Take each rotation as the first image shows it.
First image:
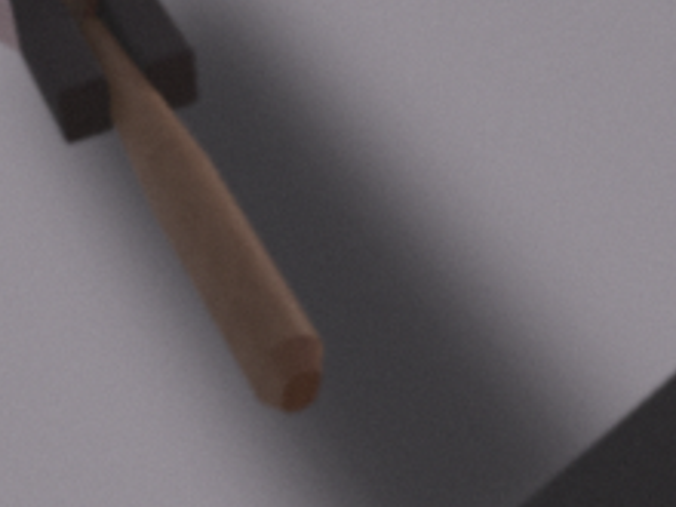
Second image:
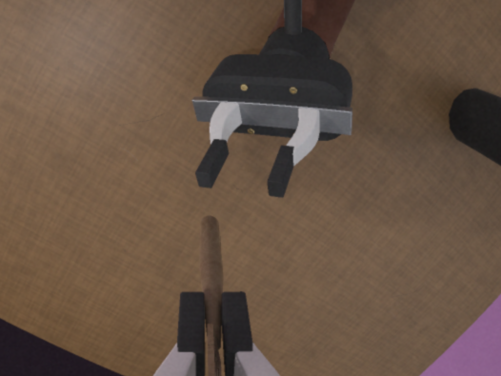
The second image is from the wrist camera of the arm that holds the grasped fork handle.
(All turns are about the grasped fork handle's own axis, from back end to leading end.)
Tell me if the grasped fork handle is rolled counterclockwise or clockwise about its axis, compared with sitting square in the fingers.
clockwise
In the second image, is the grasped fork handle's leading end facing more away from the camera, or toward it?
away
